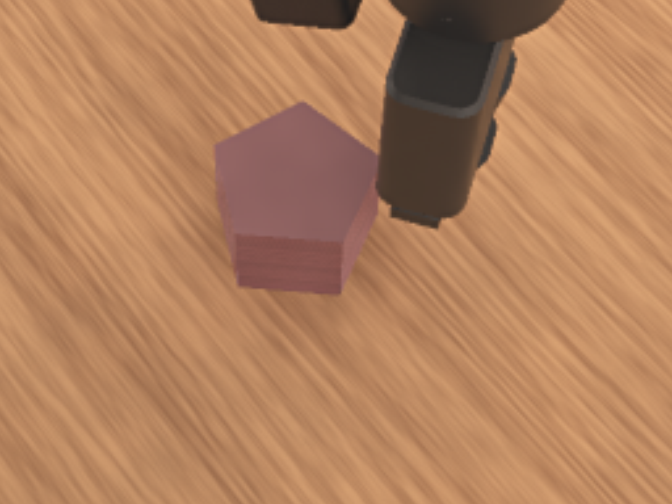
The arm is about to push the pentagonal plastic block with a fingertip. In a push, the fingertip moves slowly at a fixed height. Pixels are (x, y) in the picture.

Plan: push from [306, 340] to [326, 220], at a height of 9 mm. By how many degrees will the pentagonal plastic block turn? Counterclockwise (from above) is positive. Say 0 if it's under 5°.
31
